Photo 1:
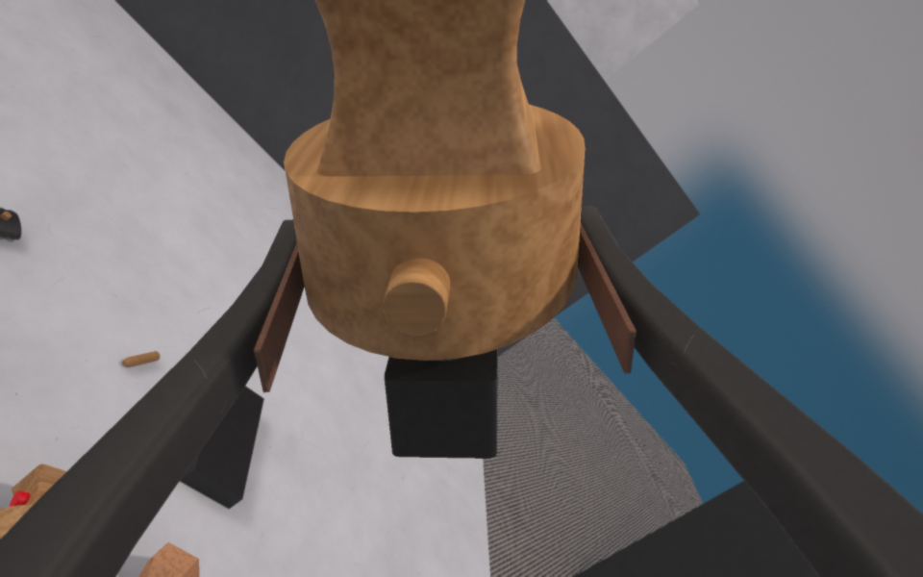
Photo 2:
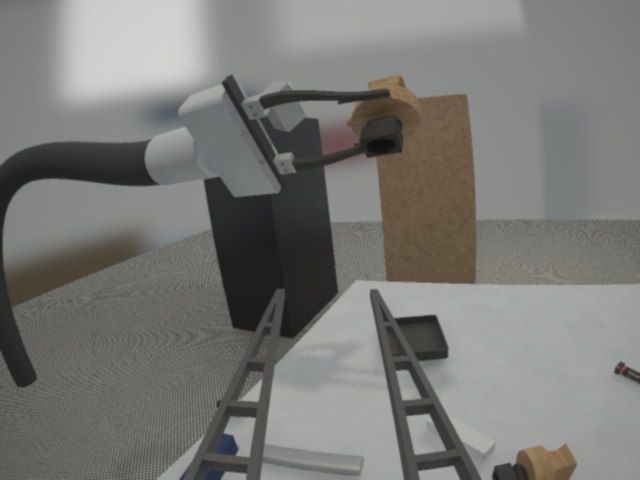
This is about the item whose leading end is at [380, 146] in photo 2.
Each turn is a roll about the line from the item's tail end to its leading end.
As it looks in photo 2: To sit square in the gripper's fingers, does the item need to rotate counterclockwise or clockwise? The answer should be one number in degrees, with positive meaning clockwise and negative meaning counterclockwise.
6
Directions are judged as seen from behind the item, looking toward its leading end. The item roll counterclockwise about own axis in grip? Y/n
No
